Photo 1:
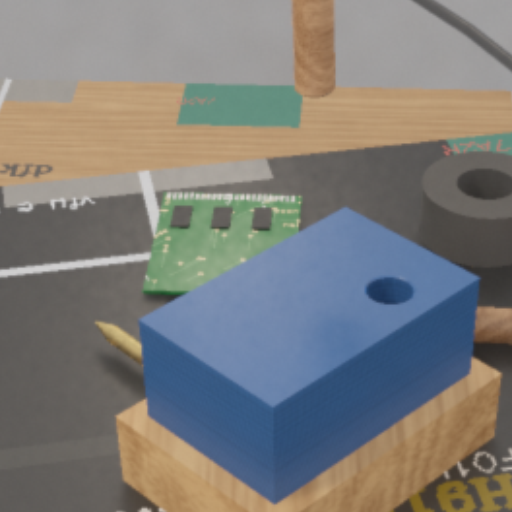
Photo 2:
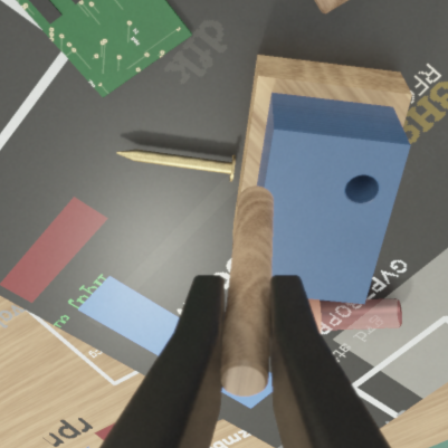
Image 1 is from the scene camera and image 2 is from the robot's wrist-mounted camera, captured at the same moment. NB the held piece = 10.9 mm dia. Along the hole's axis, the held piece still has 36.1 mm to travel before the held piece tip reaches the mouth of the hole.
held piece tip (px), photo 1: (315, 90)
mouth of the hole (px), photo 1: (390, 289)
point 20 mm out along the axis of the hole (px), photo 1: (393, 224)
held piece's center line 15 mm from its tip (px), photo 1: (313, 35)
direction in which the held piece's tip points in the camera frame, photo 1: [0.02, 0.76, 0.65]
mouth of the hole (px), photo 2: (362, 189)
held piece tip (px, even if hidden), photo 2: (256, 199)
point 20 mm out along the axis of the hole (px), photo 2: (371, 221)
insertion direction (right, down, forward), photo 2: [0.00, -0.50, 0.87]
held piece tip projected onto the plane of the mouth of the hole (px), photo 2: (255, 143)
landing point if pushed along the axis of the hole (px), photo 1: (314, 207)
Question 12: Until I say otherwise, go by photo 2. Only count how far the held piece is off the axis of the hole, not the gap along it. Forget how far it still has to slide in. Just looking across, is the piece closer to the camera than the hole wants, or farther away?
closer
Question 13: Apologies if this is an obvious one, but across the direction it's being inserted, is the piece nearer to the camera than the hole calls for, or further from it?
nearer
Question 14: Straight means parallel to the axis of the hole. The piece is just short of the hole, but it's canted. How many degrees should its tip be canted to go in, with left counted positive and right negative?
+3°
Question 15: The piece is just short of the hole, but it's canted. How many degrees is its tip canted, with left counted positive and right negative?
-3°
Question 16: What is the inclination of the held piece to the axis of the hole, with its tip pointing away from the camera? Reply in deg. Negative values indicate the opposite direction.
1
